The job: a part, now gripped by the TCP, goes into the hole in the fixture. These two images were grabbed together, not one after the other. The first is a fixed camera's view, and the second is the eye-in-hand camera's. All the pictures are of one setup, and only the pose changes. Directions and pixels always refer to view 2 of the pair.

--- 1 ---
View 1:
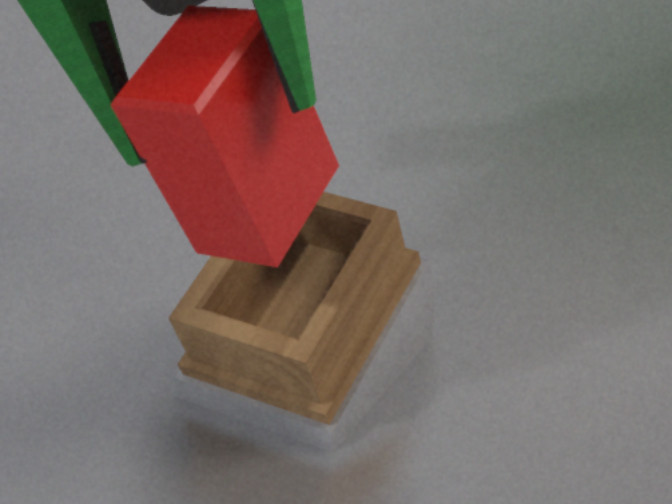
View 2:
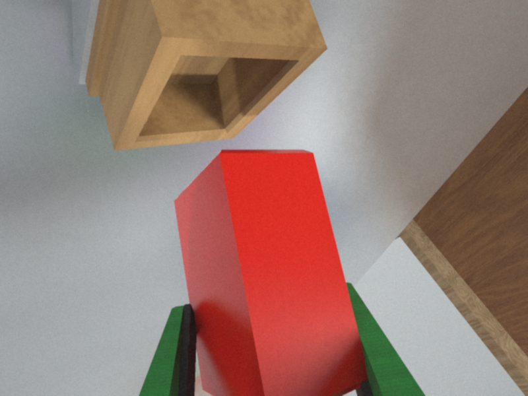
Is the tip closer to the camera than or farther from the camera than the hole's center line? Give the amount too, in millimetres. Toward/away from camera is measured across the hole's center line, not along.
Closer, 0.1 mm
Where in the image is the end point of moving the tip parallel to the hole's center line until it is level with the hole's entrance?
[214, 103]
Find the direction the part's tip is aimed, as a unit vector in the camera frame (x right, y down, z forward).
[-0.20, -0.95, 0.22]

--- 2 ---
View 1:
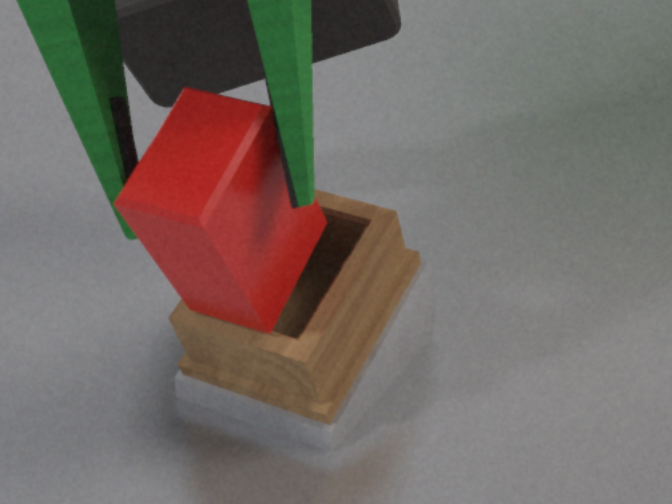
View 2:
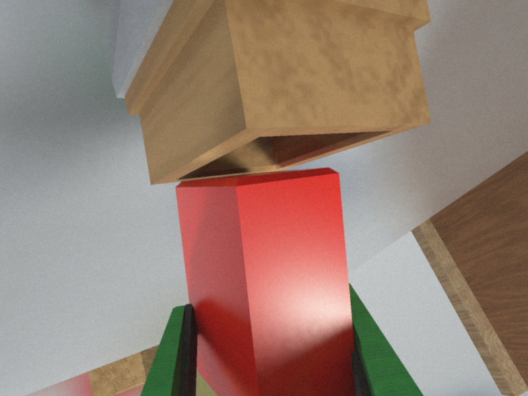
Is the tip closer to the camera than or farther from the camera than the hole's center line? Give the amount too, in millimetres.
Farther, 2.0 mm
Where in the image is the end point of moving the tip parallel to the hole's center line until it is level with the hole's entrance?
[246, 164]
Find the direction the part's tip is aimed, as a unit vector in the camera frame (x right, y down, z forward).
[-0.10, -0.99, -0.08]

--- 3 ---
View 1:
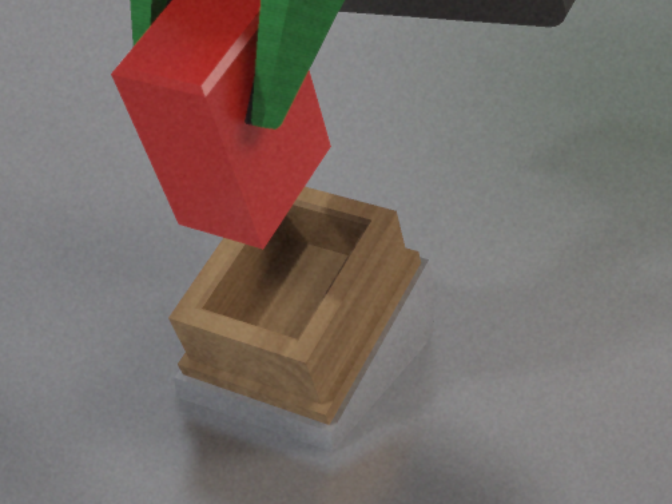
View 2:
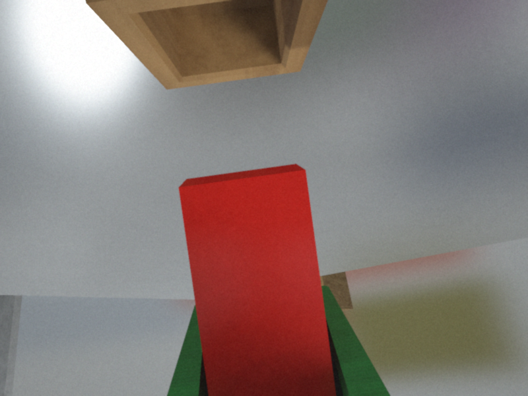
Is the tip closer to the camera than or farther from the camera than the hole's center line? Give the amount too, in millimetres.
0.0 mm
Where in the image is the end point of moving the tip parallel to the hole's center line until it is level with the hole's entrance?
[226, 48]
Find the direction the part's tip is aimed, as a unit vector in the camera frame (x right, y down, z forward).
[-0.14, -0.99, -0.03]

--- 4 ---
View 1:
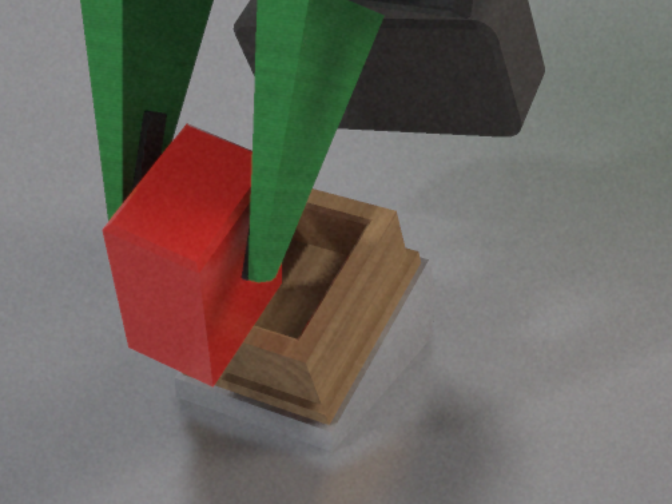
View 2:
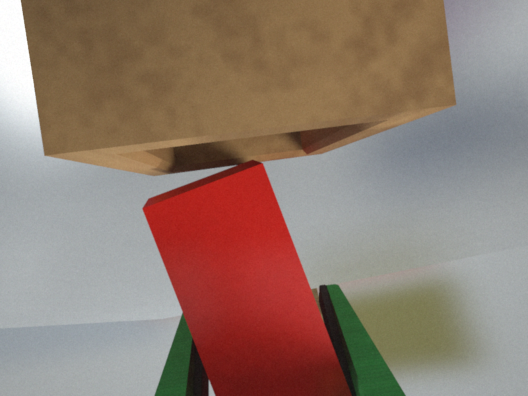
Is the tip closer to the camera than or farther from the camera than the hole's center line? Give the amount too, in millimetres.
Farther, 19.9 mm
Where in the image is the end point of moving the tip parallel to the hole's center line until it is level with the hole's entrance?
[204, 169]
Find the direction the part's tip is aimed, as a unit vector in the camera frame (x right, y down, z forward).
[-0.36, -0.93, -0.02]
